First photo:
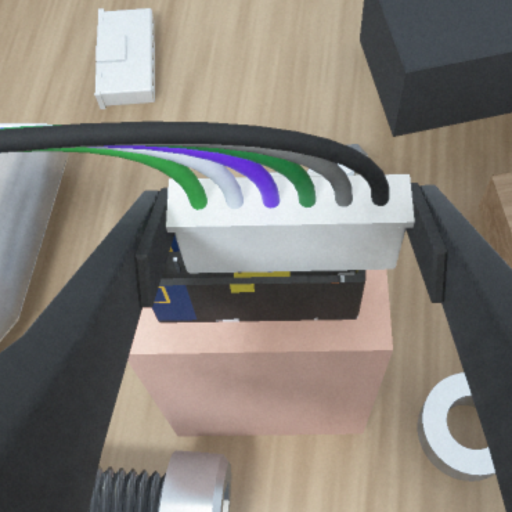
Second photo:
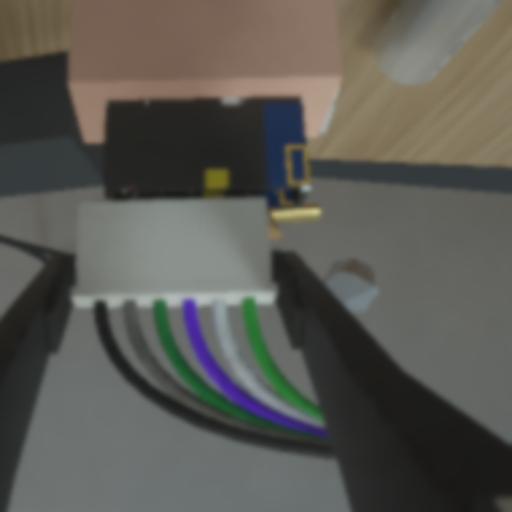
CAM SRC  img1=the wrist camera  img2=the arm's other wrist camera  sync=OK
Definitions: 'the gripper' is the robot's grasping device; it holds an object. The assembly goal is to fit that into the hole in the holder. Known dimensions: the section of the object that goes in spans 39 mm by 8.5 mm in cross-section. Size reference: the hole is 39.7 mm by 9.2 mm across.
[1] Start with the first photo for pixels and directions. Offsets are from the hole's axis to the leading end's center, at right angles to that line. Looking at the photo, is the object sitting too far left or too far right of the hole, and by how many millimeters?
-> Too far right, 7.2 mm

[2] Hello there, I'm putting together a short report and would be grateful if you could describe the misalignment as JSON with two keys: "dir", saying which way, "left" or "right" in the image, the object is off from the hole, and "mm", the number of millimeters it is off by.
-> {"dir": "right", "mm": 7.2}
